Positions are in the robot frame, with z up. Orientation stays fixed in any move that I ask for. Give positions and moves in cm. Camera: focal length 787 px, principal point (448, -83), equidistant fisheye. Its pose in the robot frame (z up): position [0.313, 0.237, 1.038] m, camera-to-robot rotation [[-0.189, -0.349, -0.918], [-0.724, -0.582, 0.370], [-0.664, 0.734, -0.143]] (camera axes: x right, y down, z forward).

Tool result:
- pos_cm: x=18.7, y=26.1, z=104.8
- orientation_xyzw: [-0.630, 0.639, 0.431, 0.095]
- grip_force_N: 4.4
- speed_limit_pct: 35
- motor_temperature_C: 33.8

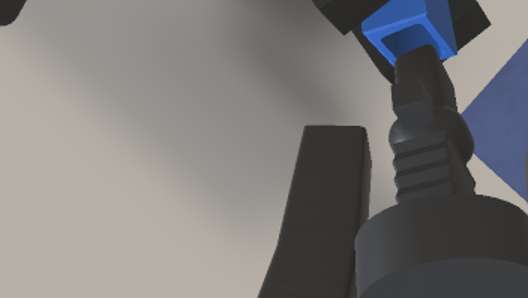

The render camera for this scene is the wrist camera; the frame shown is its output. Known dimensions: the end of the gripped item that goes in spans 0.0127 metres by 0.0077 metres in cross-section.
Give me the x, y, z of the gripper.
x=18.7, y=26.1, z=104.8
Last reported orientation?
[-0.630, 0.639, 0.431, 0.095]
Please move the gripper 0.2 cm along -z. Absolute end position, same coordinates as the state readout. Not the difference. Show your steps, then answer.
Now at x=18.7, y=26.1, z=104.8
Move by x=0.0, y=0.0, z=-0.2
x: 18.7 + 0.0 = 18.7
y: 26.1 + 0.0 = 26.1
z: 104.8 - 0.2 = 104.6
=> x=18.7, y=26.1, z=104.6
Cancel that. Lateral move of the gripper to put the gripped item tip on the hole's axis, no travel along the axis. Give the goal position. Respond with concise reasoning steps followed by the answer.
Now at x=18.7, y=26.1, z=104.8
Move by x=0.4, y=0.1, z=0.0
x: 18.7 + 0.4 = 19.1
y: 26.1 + 0.1 = 26.2
z: 104.8 + 0.0 = 104.8
=> x=19.1, y=26.2, z=104.8
